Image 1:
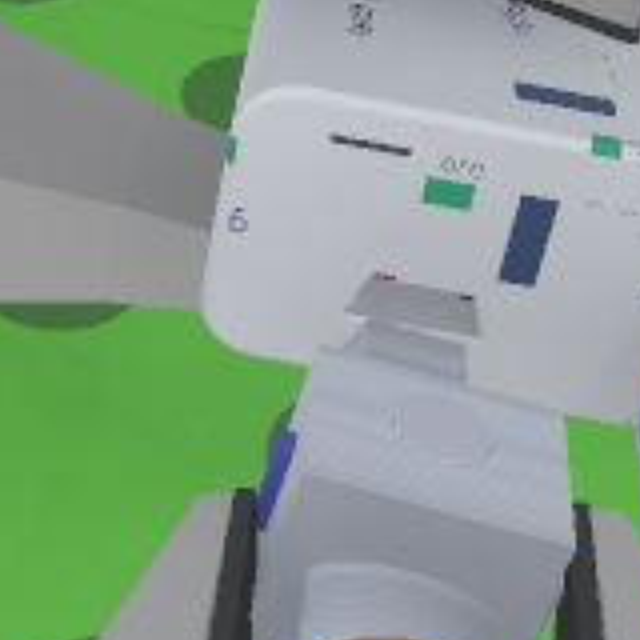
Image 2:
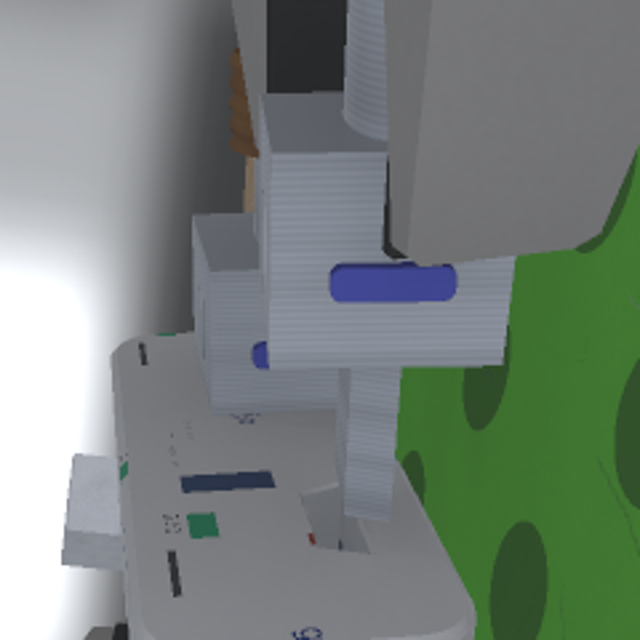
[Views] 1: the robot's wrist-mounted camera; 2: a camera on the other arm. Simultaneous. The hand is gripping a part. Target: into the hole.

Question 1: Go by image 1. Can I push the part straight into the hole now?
No. Twist the part 6 degrees anticlockwise, as seen from its tail end. Shift the part 1 mm to the right and 2 mm toward the viewer. Then slide it straight in.
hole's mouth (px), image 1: [417, 308]
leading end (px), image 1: [410, 346]
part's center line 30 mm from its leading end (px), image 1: [403, 558]
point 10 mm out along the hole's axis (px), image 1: [416, 369]
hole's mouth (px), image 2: [333, 517]
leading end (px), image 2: [359, 490]
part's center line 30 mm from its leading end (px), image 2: [378, 177]
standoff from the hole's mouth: 3 mm
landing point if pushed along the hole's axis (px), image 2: [358, 516]
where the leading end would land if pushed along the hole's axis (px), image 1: [411, 328]
